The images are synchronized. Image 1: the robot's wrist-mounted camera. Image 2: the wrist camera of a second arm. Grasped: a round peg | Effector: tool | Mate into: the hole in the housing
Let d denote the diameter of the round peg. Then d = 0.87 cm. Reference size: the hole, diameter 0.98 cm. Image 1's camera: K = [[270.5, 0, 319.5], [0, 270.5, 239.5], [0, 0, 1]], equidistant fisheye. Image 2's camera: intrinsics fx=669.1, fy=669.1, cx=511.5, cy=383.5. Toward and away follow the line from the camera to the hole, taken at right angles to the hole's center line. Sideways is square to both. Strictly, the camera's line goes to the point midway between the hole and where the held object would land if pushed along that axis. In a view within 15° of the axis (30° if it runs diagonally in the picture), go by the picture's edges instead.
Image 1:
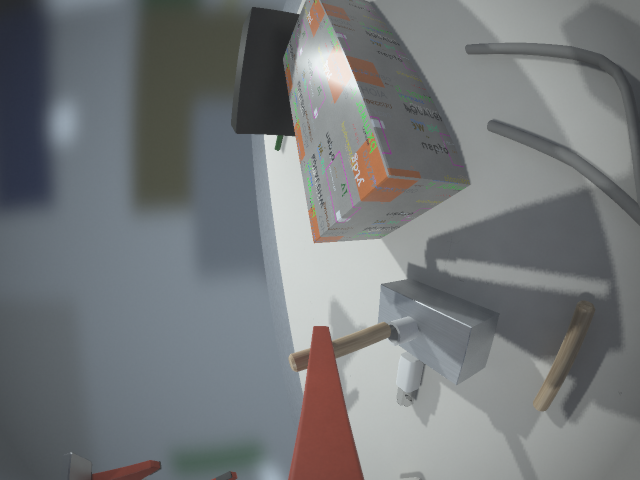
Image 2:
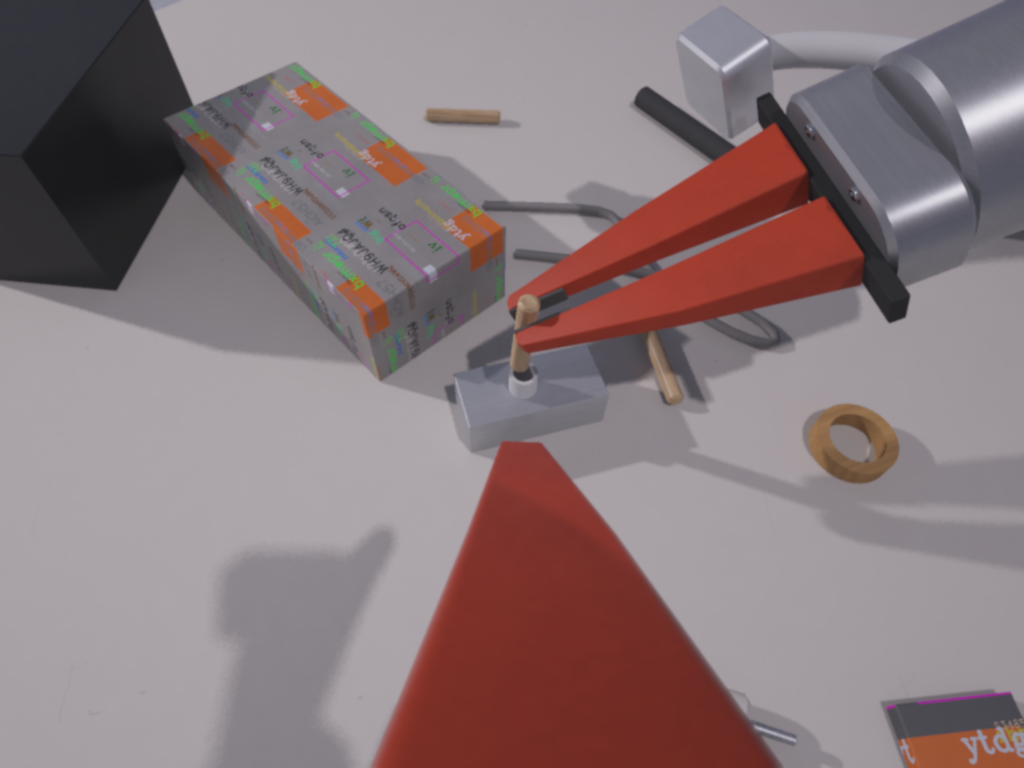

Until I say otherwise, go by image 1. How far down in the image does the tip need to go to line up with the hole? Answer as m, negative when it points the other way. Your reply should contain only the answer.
0.0032

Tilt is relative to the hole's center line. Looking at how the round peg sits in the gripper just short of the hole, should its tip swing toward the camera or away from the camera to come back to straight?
Its tip should swing 3° away from the camera.

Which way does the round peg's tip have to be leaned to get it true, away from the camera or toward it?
Away

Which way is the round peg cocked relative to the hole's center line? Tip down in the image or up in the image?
up

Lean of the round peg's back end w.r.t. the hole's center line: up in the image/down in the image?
down
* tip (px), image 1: (387, 328)
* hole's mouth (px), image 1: (392, 333)
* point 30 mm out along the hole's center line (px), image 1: (340, 348)
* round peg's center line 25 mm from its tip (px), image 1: (344, 345)
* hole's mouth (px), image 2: (523, 372)
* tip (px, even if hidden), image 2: (519, 365)
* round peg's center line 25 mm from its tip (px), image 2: (523, 336)
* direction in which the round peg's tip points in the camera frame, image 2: [-0.07, 0.45, 0.89]
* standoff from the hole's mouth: 0.0025 m
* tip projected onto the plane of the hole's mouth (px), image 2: (519, 368)
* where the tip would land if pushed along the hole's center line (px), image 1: (391, 327)
